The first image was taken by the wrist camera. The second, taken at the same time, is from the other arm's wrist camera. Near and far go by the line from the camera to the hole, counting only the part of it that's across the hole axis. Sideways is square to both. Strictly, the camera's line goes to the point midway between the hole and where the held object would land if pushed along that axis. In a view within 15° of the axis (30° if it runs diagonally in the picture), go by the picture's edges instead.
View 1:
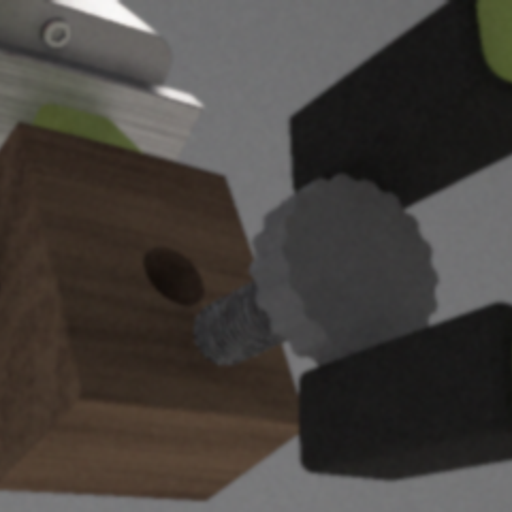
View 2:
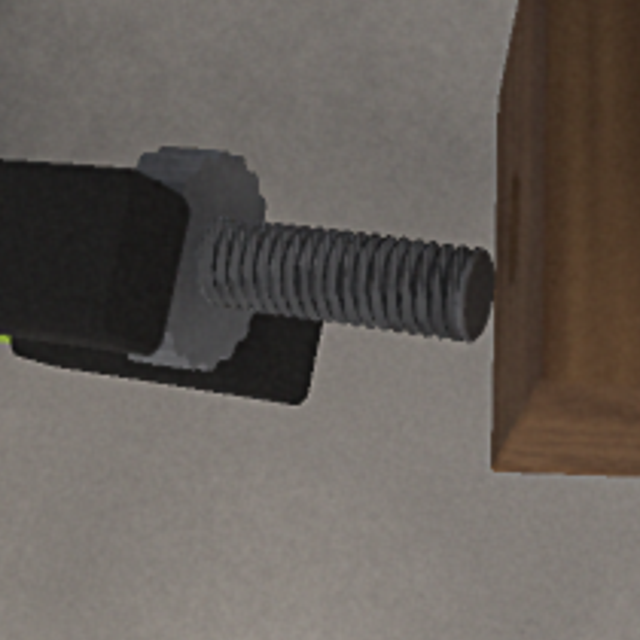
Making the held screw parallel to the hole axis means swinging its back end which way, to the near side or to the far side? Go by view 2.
near side
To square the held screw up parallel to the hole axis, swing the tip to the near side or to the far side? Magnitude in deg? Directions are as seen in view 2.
far side, 22 degrees
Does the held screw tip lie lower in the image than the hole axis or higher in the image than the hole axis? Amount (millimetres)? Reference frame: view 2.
lower, 4.1 mm
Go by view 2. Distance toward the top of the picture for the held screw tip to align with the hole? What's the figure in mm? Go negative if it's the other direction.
4.1
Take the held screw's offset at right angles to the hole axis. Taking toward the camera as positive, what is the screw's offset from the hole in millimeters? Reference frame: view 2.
-6.5 mm
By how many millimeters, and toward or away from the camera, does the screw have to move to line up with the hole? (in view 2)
6.5 mm toward the camera.
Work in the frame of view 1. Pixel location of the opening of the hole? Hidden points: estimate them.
(174, 275)
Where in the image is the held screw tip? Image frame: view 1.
(220, 335)
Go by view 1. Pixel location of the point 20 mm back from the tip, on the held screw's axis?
(345, 274)
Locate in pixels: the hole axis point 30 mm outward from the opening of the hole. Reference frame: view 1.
(384, 67)
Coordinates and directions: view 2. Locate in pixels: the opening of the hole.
(513, 226)
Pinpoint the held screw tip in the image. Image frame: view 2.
(479, 296)
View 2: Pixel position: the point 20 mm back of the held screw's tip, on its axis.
(190, 258)
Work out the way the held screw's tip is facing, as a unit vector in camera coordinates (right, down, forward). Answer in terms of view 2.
[0.93, 0.20, -0.31]
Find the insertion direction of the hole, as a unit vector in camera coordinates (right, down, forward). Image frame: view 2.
[1.00, 0.03, 0.03]
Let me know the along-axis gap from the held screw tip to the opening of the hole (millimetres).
1.4 mm
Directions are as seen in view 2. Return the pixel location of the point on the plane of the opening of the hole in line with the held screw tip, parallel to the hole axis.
(502, 296)
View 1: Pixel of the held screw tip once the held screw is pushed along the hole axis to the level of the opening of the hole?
(211, 343)
